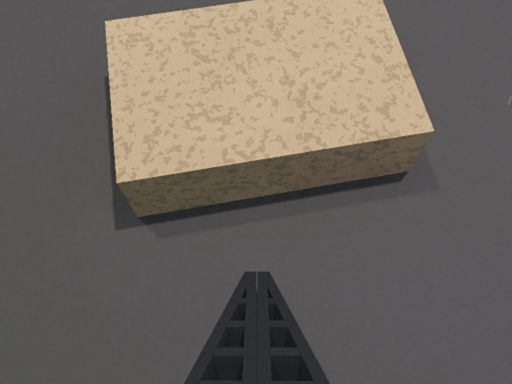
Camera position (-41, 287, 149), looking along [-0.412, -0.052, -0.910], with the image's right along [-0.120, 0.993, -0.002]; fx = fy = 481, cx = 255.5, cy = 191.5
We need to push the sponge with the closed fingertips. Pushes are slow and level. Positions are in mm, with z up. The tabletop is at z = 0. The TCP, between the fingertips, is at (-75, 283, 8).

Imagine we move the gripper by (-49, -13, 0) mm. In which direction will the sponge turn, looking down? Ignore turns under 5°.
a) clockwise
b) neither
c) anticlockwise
a

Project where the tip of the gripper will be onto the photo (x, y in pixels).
(237, 139)

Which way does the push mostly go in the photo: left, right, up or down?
up

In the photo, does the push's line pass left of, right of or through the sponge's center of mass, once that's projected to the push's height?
Left of it
